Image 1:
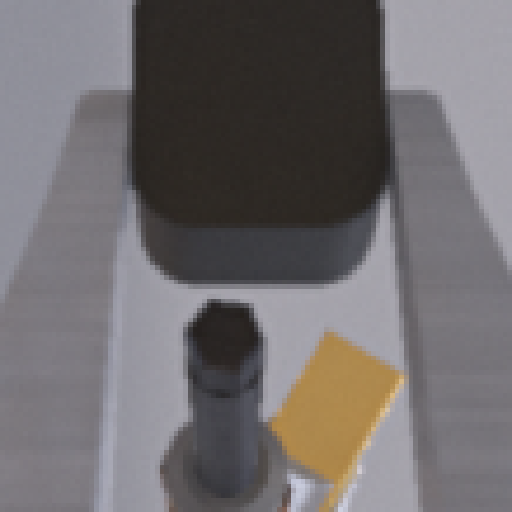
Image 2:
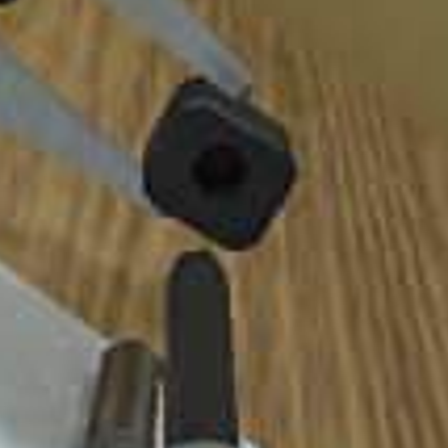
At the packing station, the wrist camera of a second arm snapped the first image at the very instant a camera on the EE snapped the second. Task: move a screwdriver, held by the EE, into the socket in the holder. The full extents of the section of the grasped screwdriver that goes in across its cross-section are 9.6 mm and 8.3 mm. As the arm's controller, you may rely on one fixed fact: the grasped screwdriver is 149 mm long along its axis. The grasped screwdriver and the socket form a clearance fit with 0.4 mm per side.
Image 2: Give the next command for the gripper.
Roll the screwdriver 8° clockwise, as seen from its rear end. Move the screwdriver 5 mm right and 2 mm towards the camera. Then push it straight in.
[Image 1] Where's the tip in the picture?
[224, 334]
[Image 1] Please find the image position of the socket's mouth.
[269, 162]
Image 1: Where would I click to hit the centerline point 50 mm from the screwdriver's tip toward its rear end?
[225, 432]
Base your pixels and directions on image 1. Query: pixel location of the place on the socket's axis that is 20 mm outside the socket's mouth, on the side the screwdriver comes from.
[265, 237]
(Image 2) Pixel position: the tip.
[197, 276]
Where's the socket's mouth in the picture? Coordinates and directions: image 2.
[220, 171]
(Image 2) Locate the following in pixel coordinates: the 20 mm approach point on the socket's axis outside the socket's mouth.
[222, 208]
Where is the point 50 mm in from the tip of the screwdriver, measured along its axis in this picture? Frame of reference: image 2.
[200, 418]
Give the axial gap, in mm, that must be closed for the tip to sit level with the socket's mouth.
45 mm
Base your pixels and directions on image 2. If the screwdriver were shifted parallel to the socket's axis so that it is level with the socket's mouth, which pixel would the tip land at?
[194, 184]
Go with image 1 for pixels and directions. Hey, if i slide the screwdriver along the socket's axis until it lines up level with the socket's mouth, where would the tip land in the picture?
[223, 191]
